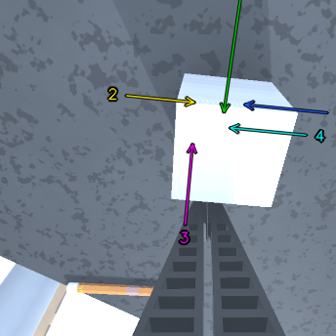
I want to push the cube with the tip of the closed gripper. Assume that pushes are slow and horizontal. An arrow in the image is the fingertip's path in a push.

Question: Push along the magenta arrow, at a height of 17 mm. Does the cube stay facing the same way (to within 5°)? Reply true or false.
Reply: false

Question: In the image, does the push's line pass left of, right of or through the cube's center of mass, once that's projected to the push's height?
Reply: Left of it

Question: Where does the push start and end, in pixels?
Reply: From (185, 224) to (192, 144)
